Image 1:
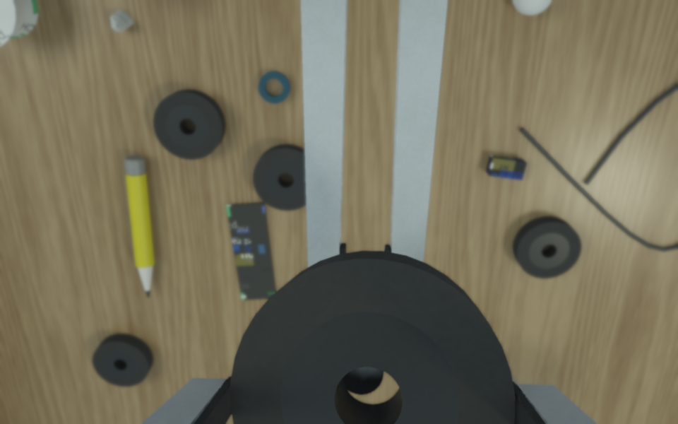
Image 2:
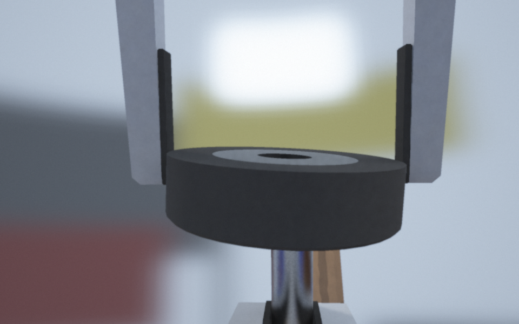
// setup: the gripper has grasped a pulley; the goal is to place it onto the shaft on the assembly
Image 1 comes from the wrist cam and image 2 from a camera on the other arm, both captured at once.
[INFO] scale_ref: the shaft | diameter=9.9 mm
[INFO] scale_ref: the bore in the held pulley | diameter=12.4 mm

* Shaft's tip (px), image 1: (361, 372)
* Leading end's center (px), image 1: (371, 374)
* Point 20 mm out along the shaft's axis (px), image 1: (359, 412)
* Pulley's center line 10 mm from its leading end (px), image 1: (369, 393)
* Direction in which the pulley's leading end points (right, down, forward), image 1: [0.11, -0.03, 0.99]
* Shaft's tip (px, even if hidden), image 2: (291, 232)
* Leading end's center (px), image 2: (281, 213)
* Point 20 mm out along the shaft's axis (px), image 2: (291, 147)
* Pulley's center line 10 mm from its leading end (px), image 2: (283, 170)
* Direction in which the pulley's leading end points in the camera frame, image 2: [-0.04, 0.99, 0.10]
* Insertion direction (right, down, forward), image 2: [0.01, 1.00, 0.09]
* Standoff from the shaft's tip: 4.8 mm
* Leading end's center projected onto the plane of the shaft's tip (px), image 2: (281, 234)
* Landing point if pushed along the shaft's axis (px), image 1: (371, 366)
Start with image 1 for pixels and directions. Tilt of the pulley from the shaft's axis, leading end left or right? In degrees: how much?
Right, 3°
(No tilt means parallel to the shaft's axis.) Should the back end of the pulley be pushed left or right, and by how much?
Right, 3°
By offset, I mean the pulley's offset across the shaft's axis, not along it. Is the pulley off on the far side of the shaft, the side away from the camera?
No
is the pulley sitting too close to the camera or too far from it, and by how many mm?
too close to the camera, 1.5 mm
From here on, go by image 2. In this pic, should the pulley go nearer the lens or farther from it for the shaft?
Farther
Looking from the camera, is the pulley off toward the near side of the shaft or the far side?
Near side
